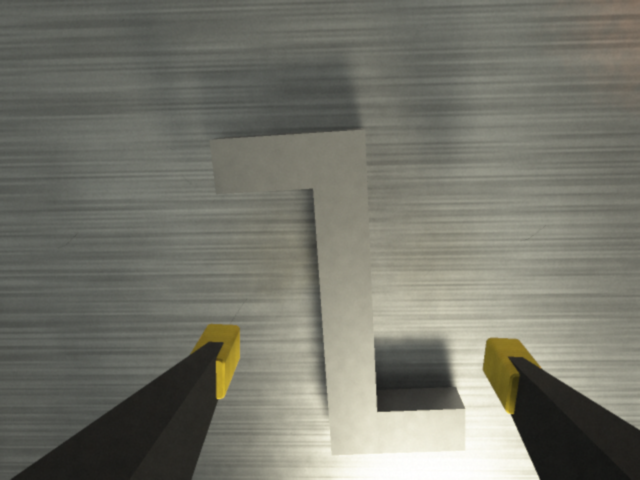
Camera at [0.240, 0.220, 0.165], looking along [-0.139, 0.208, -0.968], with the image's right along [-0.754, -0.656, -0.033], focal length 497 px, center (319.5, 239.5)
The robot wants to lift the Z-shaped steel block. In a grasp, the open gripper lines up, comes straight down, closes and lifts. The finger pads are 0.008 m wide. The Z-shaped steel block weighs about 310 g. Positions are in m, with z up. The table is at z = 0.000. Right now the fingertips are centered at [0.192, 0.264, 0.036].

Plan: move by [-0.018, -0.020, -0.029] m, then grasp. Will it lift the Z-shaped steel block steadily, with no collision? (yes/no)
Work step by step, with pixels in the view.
Open fingertips: [336, 296] and [541, 306]
Their height above the table: 0.007 m
Way in: a finger hits the Z-shaped steel block at [333, 316].
Answer: no

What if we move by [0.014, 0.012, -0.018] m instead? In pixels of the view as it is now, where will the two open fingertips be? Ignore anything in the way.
[194, 316] and [409, 326]
